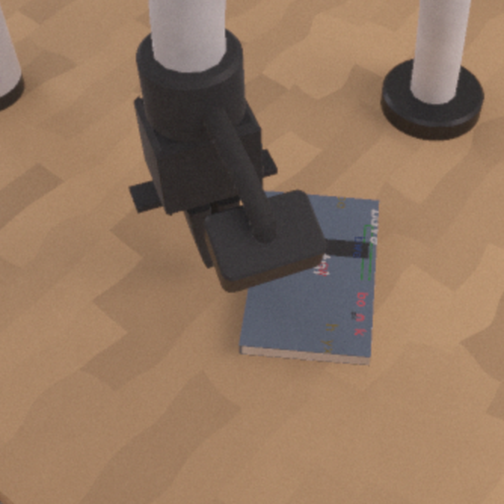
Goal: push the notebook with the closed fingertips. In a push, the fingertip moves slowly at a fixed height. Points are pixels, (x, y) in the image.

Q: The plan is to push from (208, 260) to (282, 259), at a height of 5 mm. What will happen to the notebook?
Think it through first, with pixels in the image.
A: In the image, it goes mostly right.
The center of mass is at (313, 272).
The push's line passes above the center of mass.
Pushing right, above the center of mass, turns it clockwise.
Answer: It slides, and turns clockwise by about 5° (seen from above).
